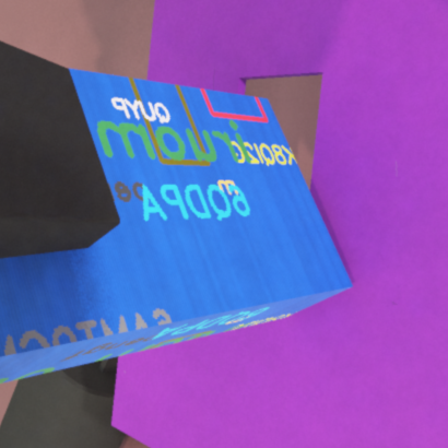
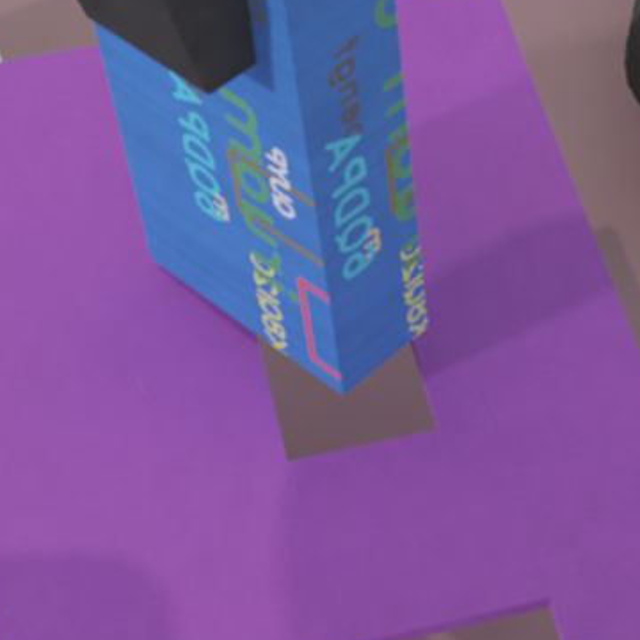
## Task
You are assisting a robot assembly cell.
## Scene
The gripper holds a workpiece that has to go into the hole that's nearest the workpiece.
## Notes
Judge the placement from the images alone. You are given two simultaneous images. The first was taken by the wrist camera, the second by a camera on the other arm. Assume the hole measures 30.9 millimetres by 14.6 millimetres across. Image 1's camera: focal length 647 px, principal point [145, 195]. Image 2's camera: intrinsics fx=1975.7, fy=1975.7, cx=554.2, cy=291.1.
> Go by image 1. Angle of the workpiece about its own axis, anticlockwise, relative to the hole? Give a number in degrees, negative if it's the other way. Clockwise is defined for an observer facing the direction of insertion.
32

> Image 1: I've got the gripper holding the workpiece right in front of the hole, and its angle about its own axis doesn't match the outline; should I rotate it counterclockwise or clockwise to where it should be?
Rotate it 32° clockwise.

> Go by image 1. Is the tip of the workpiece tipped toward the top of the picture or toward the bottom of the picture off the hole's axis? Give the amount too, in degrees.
4 deg up

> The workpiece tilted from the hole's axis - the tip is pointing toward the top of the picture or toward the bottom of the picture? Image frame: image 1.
up

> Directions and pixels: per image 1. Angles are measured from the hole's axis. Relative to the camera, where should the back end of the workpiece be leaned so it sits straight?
Away from the camera

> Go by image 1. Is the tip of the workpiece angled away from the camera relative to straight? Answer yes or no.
yes

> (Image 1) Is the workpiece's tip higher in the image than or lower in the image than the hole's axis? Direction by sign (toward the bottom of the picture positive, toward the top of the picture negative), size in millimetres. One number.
3.1

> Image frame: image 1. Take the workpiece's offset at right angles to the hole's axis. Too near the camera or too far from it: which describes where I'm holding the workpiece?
Too near the camera.

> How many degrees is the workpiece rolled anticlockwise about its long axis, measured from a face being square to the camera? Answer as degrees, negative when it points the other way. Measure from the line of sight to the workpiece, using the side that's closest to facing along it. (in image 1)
25

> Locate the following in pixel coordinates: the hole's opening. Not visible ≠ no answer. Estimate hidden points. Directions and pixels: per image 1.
[266, 183]

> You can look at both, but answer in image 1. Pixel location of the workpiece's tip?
[279, 207]

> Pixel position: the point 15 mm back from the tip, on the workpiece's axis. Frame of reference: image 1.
[206, 209]

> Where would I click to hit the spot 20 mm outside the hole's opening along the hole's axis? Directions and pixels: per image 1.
[164, 171]

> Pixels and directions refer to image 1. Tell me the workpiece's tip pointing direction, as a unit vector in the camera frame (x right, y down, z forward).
[0.74, -0.01, 0.68]

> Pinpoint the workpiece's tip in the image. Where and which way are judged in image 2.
[287, 297]

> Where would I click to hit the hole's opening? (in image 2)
[330, 321]

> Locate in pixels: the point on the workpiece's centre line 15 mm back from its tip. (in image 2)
[268, 188]

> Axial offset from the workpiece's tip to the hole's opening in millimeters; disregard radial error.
1.1 mm

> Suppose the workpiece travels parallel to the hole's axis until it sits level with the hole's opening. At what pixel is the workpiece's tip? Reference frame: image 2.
[288, 305]

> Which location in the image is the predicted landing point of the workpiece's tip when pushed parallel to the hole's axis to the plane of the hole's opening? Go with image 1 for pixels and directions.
[284, 207]
